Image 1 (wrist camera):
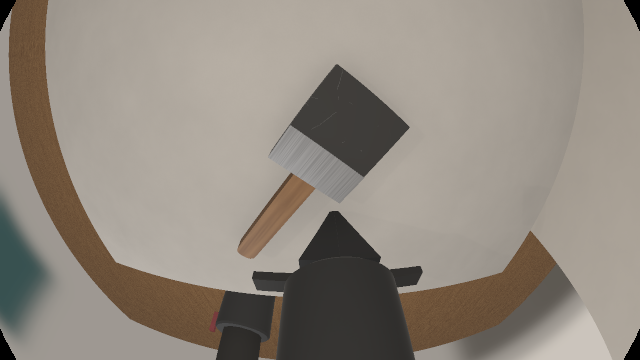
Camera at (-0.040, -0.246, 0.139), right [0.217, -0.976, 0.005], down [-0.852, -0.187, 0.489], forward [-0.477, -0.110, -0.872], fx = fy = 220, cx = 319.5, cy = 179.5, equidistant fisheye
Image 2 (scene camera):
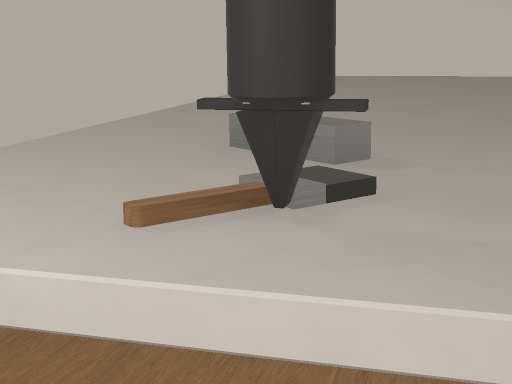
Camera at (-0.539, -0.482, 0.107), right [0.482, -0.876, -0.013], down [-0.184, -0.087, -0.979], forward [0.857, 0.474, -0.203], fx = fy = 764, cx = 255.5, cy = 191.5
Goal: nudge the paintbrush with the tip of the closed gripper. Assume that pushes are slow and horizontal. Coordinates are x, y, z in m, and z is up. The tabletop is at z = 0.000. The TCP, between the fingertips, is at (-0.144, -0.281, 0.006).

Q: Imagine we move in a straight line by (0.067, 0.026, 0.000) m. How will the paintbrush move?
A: It slides, and turns counterclockwise by about 30° (seen from above).
